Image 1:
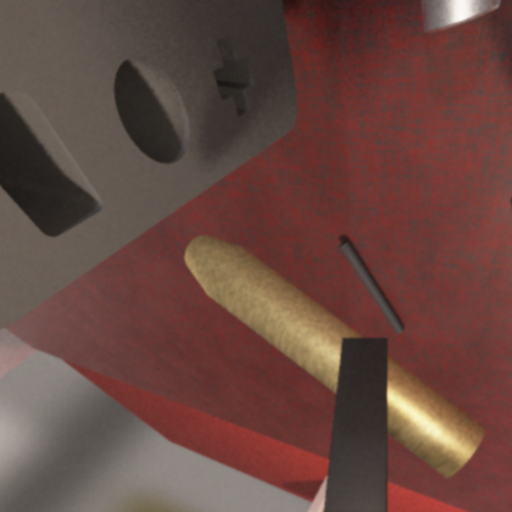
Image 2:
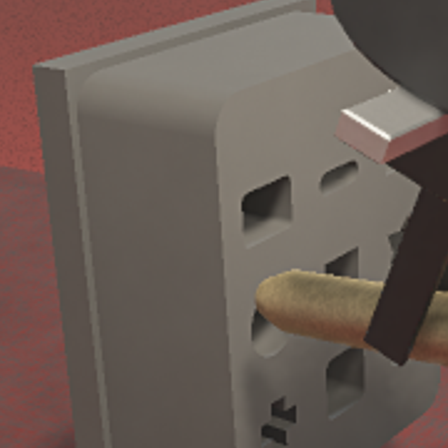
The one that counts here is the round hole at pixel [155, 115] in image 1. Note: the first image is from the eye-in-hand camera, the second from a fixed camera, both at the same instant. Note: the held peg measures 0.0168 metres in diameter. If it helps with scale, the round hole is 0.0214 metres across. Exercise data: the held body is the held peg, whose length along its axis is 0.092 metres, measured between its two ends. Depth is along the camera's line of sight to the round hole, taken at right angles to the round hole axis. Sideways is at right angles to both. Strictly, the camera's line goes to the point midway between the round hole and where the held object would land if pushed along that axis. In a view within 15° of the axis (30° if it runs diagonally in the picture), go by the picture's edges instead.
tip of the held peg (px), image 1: (201, 253)
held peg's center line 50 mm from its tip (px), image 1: (339, 357)
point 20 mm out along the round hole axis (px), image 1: (216, 124)
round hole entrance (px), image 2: (273, 321)
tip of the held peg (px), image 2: (271, 297)
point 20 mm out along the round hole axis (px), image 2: (328, 336)
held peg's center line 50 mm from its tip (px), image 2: (389, 319)
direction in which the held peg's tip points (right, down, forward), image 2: [-0.59, -0.08, 0.80]
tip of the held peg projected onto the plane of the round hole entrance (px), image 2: (218, 284)
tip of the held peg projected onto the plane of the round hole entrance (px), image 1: (151, 239)
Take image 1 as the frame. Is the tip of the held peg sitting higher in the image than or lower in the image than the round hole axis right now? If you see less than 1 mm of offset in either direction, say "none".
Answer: lower
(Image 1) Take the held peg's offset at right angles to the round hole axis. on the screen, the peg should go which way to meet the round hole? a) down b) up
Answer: b
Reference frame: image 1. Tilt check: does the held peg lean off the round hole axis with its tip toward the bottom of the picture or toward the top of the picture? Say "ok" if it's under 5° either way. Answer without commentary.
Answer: up
